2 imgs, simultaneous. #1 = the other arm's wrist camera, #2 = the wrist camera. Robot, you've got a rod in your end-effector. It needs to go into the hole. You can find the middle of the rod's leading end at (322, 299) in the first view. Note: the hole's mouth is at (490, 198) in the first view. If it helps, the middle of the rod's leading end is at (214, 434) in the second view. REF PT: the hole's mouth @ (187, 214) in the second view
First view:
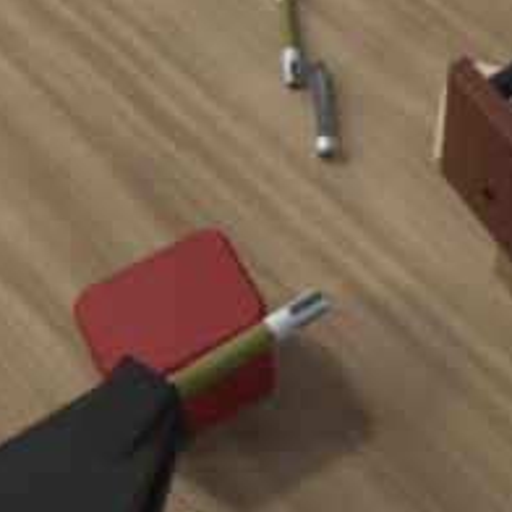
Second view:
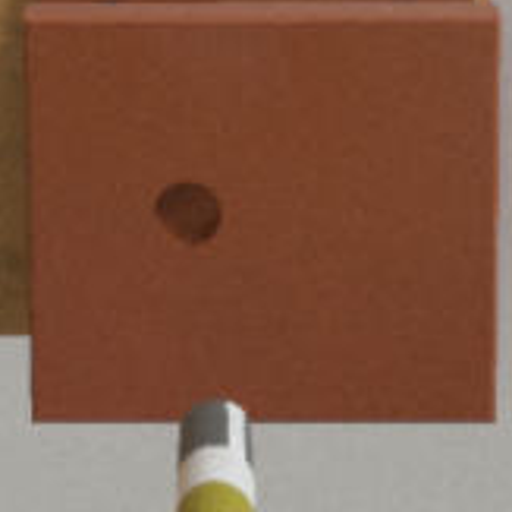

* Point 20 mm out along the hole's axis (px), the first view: (395, 256)
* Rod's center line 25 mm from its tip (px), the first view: (188, 381)
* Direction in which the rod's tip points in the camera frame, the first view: [0.84, -0.45, 0.31]
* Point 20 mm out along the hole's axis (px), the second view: (185, 323)
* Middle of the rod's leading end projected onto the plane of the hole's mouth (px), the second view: (212, 220)
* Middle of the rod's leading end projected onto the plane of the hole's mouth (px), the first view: (492, 195)
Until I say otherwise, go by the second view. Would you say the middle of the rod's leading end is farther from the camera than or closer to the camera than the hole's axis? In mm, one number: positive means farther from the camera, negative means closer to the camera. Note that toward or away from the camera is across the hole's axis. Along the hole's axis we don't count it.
0.4
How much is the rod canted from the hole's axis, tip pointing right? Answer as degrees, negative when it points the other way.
0
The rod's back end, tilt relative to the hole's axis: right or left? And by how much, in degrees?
0°
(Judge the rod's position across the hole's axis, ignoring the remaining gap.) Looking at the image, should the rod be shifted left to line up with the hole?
Yes
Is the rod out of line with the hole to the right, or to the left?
right
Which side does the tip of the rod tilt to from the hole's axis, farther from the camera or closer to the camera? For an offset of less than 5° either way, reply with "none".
none
